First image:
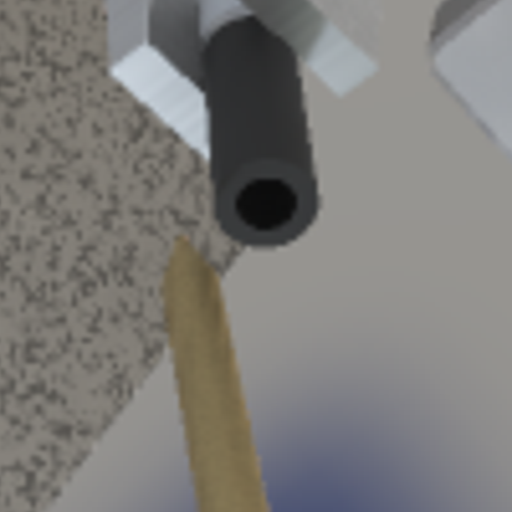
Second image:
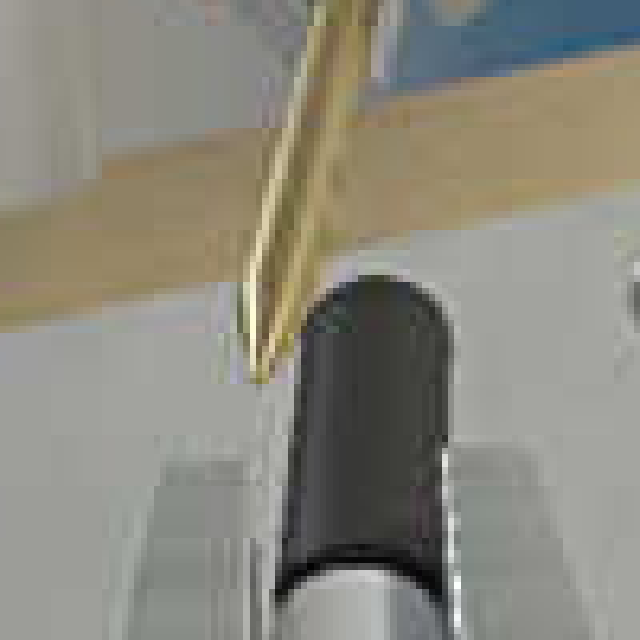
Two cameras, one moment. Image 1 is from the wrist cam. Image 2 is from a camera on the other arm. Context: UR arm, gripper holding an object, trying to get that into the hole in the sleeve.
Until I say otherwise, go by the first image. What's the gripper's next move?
Tilt the object's back end 5 degrees to the left, pivoting on its tip. Shift the object 7 mm to the right and 2 mm toward the viewer. Then push it straight in.
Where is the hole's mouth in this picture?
(266, 204)
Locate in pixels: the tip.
(181, 237)
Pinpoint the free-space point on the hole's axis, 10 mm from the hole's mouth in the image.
(274, 282)
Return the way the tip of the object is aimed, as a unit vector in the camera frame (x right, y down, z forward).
[-0.18, -0.43, 0.88]
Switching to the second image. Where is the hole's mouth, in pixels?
(377, 342)
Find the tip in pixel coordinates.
(257, 381)
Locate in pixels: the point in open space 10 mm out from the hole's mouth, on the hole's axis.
(383, 244)
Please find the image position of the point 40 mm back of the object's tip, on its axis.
(342, 23)
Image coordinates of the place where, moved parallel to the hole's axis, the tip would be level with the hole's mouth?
(256, 384)
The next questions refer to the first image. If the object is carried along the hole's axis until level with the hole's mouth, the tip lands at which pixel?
(180, 235)
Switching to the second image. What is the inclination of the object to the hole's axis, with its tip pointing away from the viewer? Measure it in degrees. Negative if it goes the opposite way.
3
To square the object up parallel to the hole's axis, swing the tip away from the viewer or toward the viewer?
toward
